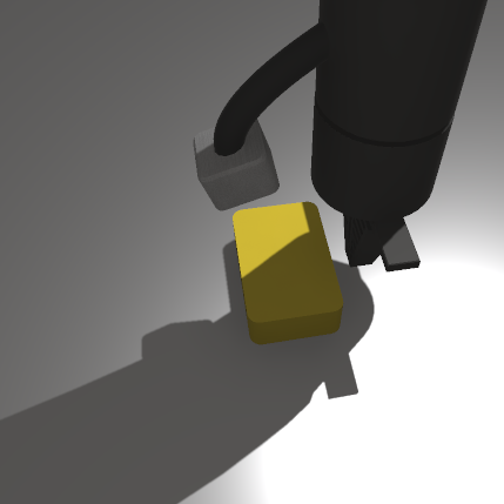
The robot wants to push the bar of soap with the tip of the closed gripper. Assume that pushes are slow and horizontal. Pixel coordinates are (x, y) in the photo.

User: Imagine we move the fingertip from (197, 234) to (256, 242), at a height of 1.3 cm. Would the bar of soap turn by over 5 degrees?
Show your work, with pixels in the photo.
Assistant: In the photo, it goes mostly right.
The center of mass is at (285, 269).
The push's line passes above the center of mass.
Pushing right, above the center of mass, turns it clockwise.
Answer: Yes
